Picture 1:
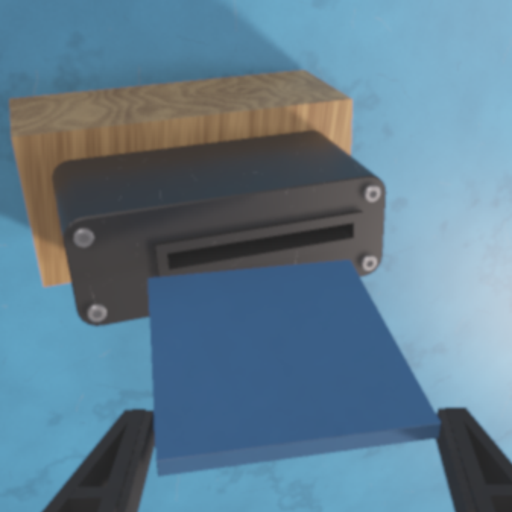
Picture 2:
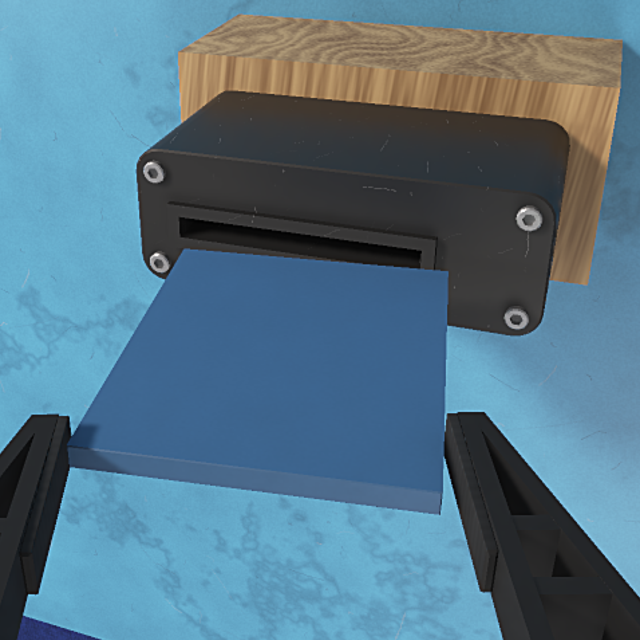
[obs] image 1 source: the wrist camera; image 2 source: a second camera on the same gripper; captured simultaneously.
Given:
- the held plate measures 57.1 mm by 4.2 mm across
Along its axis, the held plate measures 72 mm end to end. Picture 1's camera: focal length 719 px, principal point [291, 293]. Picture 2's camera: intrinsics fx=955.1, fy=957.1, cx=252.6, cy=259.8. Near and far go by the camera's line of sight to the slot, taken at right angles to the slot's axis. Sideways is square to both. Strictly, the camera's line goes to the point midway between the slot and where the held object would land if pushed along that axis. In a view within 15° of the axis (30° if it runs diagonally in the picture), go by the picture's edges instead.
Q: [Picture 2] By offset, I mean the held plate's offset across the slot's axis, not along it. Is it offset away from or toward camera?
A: Toward
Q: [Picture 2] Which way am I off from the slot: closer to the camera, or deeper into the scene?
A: Closer to the camera.
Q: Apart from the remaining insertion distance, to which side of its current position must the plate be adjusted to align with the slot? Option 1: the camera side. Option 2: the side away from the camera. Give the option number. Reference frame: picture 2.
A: 2
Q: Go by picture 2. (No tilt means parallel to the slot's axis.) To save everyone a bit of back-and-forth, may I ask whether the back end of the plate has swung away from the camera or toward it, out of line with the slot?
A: Toward
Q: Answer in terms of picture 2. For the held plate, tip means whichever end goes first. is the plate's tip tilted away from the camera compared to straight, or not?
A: yes
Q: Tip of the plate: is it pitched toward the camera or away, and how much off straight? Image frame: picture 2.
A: Away, 5°
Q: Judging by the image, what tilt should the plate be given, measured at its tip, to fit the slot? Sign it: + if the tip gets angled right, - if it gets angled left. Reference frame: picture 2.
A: 7°
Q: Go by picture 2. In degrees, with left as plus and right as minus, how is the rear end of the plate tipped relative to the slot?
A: -7°
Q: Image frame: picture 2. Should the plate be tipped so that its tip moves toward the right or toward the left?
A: Its tip should move toward the right.
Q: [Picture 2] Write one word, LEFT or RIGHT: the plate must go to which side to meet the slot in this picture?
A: LEFT
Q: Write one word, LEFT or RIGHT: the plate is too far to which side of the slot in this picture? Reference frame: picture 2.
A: RIGHT
